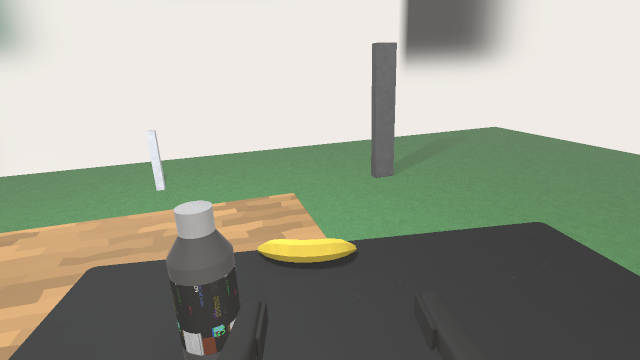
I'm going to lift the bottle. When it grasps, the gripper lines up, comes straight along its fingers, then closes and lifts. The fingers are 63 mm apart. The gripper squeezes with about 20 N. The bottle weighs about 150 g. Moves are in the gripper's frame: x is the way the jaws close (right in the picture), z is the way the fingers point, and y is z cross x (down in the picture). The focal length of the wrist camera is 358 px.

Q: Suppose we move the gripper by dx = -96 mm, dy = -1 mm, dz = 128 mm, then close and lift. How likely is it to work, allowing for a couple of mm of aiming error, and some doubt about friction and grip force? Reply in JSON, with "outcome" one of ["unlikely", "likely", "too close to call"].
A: {"outcome": "likely"}

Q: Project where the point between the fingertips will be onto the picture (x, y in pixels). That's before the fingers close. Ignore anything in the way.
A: [200, 204]

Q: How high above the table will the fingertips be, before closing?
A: 132 mm

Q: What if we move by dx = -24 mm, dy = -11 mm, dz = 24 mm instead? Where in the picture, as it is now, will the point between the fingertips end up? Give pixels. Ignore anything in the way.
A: [286, 259]

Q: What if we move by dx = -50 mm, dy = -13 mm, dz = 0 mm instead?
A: [220, 287]

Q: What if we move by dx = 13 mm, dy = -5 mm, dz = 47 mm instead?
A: [356, 244]

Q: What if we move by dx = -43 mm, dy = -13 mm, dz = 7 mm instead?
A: [240, 276]
